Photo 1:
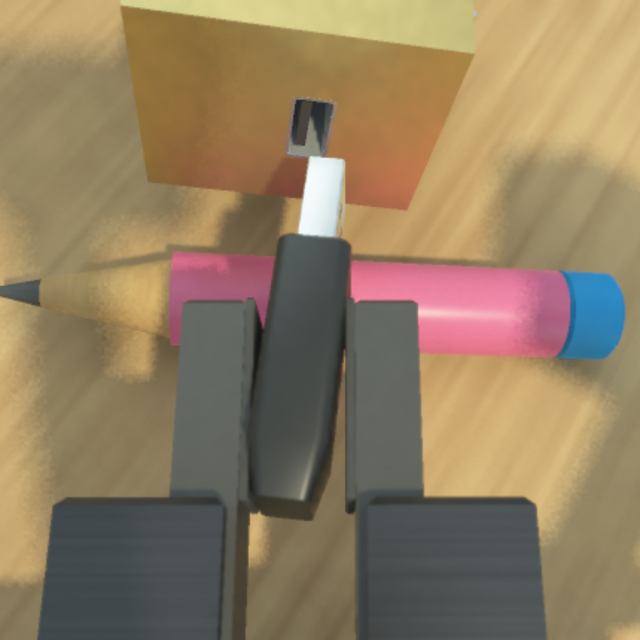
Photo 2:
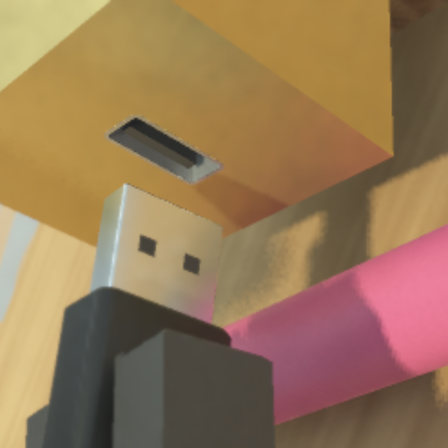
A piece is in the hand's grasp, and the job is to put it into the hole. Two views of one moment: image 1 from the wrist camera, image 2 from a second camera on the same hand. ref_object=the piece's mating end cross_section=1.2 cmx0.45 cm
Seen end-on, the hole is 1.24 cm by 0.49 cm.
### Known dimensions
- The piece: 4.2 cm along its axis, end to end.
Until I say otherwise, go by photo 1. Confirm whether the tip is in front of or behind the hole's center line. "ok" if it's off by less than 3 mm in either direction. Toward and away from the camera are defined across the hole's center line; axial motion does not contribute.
ok
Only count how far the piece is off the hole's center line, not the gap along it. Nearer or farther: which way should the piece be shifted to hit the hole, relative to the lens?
Farther
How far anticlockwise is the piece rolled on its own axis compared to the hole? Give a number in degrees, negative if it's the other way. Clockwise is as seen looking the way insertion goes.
+8.3
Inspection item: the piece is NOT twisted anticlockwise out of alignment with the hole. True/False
False
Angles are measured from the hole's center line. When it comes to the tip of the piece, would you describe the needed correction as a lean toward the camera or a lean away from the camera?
Toward
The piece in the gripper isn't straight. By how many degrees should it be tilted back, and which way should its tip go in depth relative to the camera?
2.5°, tip toward the camera
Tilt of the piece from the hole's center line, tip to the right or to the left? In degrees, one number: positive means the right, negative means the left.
+4.1
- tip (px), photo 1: x=327, y=185
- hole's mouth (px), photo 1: x=309, y=130
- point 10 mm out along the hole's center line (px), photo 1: x=306, y=195
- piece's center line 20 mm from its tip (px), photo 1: x=309, y=325
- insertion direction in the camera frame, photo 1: [0.03, -0.94, 0.34]
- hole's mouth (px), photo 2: x=165, y=151
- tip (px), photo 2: x=164, y=211
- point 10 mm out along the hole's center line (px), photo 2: x=160, y=233
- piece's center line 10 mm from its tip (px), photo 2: x=152, y=301
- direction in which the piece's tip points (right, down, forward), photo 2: [0.12, -0.95, 0.27]
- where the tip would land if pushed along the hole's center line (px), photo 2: x=169, y=134
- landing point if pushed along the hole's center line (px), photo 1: x=330, y=124
